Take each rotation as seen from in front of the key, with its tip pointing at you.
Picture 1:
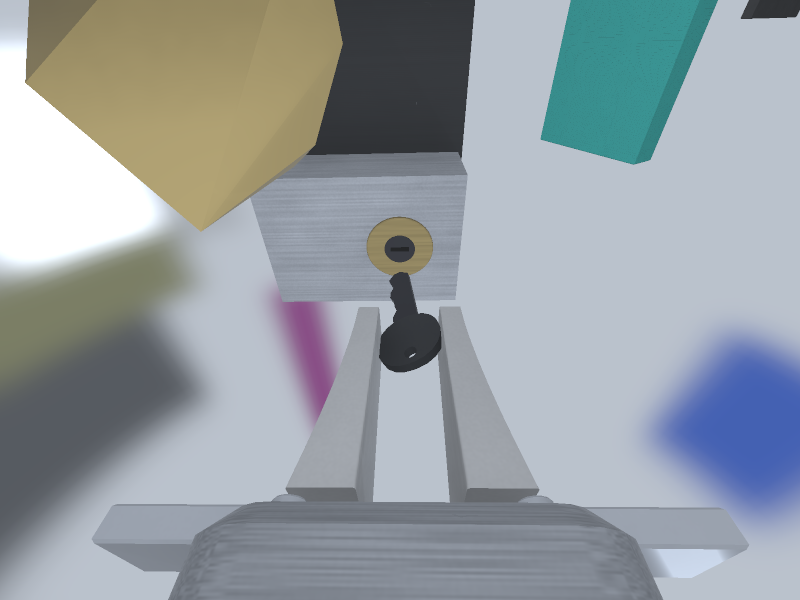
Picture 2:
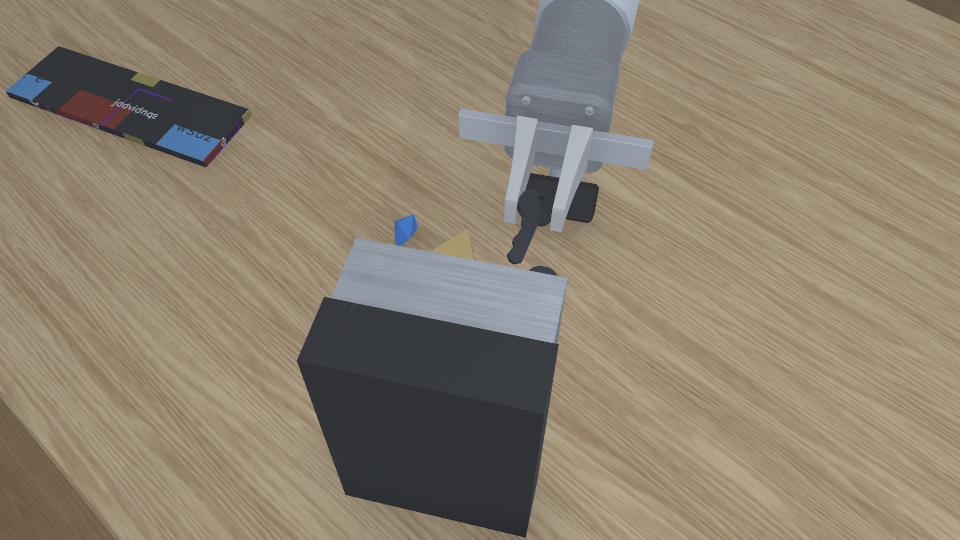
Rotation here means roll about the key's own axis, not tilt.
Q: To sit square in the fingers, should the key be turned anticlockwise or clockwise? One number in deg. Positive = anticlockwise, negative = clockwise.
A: 23.2
